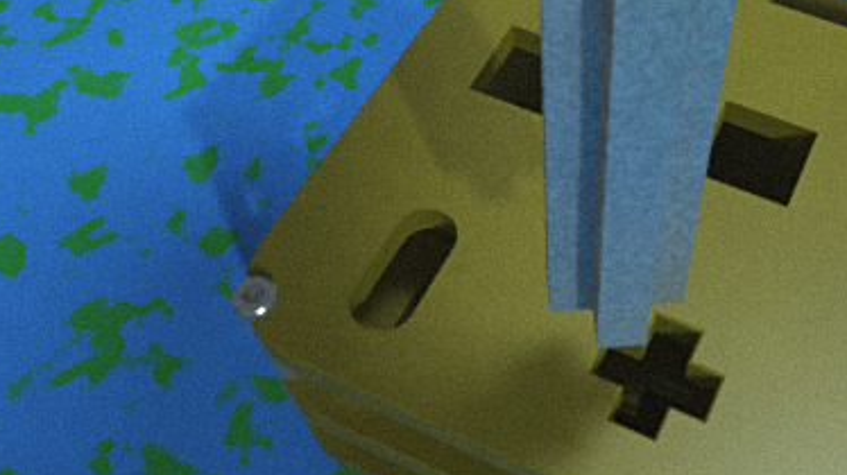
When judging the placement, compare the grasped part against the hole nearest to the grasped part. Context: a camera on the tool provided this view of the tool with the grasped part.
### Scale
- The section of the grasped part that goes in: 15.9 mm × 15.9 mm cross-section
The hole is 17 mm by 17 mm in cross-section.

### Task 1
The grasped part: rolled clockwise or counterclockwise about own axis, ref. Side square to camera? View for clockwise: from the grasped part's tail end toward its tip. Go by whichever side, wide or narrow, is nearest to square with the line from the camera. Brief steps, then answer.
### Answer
Across its tip, its midline runs from (547, 291) to (679, 281)
Square to the camera, that would run from (548, 281) to (680, 291)
So it's rolled about 10° counterclockwise
So: counterclockwise
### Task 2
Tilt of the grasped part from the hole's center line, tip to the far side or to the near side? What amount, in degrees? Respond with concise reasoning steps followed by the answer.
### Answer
Tip at (614, 286)
30 mm back along its center line: (625, 130)
If it were straight, that would be at (620, 138)
The difference has a component of 7.7 px to the far side
At about 8.23 px/mm, that's 7.7 / 8.23 = 0.9 mm
Its tail end leans asin(0.9 / 30) = 2° that way, so its tip points to the near side
So: 2° to the near side
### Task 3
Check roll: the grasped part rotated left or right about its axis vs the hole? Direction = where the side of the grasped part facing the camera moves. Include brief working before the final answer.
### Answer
Across its tip, its midline runs from (547, 291) to (679, 281)
Matched to the hole, that would run from (554, 262) to (675, 311)
So it's rolled about 30° right
So: right
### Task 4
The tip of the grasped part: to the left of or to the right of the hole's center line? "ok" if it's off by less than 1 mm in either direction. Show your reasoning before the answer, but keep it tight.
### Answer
Tip at (614, 286), hole at (655, 373)
Gap along the axis ≈ 23.0 mm
Pushed straight in, it lands at (610, 367)
Its miss has a component of 45.6 px left
Scale that way ≈ 7.3 px/mm
Offset = 45.6 / 7.3 = 6.2 mm
So: left
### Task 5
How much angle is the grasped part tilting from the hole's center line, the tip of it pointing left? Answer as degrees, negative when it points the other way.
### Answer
1
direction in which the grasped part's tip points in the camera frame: [-0.04, 0.62, 0.78]
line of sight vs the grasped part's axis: 30°
